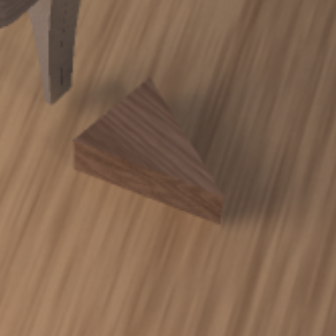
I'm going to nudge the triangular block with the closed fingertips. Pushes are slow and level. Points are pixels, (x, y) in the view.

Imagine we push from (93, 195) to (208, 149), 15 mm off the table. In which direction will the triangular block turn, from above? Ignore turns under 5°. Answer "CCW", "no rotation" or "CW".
CCW
